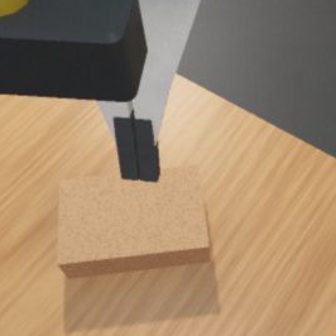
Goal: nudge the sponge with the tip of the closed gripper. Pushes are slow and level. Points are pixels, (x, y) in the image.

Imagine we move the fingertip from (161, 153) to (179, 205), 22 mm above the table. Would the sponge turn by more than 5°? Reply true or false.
true
